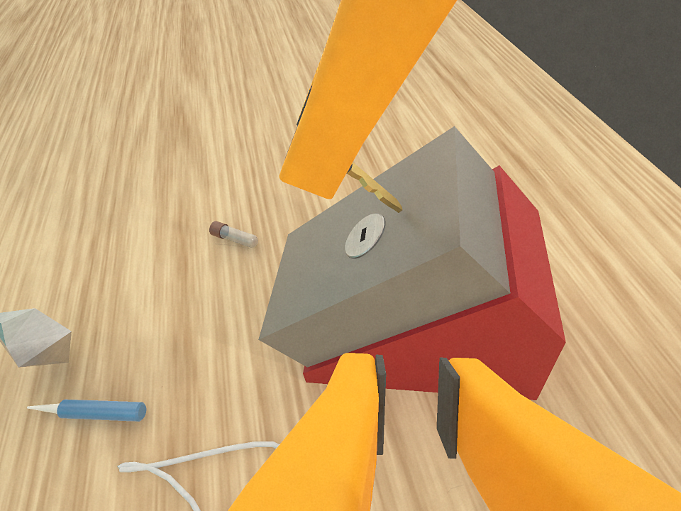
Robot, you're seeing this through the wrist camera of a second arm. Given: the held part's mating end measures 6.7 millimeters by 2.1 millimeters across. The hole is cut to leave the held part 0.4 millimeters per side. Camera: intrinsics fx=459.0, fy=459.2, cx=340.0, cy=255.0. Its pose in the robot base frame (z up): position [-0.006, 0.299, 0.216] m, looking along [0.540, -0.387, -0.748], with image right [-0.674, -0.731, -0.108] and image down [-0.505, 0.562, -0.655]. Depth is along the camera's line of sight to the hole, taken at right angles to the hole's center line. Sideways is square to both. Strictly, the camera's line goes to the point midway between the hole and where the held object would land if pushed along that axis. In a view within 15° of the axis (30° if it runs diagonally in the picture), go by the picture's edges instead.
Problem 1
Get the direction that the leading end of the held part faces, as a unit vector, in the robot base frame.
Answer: [-0.50, -0.42, -0.76]
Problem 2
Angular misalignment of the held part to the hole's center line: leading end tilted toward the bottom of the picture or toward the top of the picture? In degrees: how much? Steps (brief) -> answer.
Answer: Leading end at (400, 210)
20 mm back along its center line: (365, 180)
If it were straight, that would be at (366, 179)
The difference has a component of 1.9 px toward the bottom of the picture
At about 2.69 px/mm, that's 1.9 / 2.69 = 0.7 mm
Its rear end leans asin(0.7 / 20) = 2° that way, so its leading end points toward the top of the picture
=> Up, 2°
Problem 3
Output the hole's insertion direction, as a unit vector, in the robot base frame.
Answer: [-0.48, -0.40, -0.78]
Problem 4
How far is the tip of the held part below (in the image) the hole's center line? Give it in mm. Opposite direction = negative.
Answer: -17.4
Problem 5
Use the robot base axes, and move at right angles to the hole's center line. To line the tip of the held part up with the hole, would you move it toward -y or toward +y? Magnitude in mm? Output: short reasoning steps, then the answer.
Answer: Move toward the bottom of the picture ≈ 17.4 mm, along [0.12, 0.85, -0.51]
Move further from the camera ≈ 10.7 mm, along [0.87, -0.33, -0.36]
y: 17.4 × 0.85 + 10.7 × -0.33 = 11.3 mm
=> +y, 11.3 mm
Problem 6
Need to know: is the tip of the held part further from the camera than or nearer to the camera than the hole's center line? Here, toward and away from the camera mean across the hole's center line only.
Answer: Nearer
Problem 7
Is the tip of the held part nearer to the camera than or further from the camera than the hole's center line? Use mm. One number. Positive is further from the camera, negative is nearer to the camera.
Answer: -10.7
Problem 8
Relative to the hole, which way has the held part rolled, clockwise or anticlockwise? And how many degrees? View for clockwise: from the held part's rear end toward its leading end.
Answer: Can't tell exactly from this view: probably between 14° clockwise and 14° anticlockwise. A closer look or another angle would help.
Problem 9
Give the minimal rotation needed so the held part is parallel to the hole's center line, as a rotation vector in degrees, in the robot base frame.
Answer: [2, -1, 0]
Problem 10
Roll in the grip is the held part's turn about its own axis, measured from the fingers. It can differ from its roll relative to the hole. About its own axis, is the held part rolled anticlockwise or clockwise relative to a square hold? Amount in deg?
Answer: Unclear from this view: somewhere between 11° clockwise and 17° anticlockwise. I'd look again from closer, or from another side.
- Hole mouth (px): (363, 234)
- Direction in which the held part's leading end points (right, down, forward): [0.73, 0.51, 0.46]
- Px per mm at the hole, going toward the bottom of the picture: 2.4
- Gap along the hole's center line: 0.6 mm
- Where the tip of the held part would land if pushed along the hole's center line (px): (401, 210)
